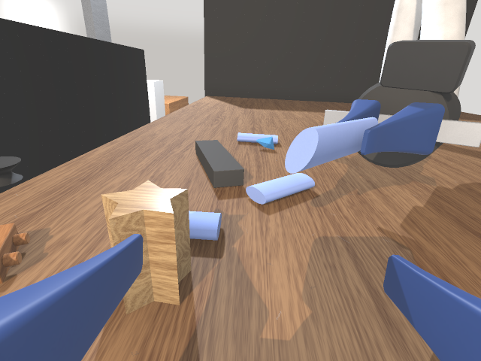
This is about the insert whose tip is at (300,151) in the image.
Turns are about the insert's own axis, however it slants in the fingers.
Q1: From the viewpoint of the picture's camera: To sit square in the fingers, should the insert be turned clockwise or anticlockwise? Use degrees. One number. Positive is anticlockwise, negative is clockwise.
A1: +29

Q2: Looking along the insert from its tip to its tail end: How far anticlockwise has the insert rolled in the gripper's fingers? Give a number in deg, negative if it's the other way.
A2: -29

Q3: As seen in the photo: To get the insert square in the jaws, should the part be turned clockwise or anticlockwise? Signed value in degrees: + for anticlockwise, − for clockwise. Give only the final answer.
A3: +29
